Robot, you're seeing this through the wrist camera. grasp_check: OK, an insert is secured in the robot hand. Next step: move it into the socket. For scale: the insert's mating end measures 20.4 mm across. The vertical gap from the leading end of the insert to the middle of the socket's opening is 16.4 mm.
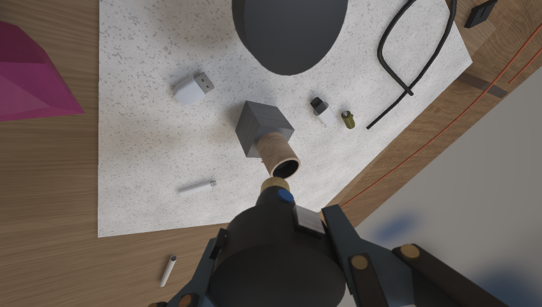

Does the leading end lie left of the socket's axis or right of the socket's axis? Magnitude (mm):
14 mm left
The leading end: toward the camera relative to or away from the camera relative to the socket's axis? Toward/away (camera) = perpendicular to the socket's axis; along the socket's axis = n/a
Toward
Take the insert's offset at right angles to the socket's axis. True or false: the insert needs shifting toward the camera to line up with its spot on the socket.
False
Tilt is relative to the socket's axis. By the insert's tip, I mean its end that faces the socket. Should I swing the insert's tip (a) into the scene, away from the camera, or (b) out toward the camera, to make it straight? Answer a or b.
b
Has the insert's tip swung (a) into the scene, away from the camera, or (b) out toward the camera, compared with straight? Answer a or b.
a
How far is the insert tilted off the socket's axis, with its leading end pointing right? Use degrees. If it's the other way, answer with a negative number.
12
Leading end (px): (275, 188)
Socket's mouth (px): (285, 170)
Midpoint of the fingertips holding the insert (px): (276, 235)
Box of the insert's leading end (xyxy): [261, 176, 288, 199]
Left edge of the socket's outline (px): (273, 176)
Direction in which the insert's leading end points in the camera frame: [0.01, -0.41, 0.91]
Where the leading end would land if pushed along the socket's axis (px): (266, 171)
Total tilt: 31°
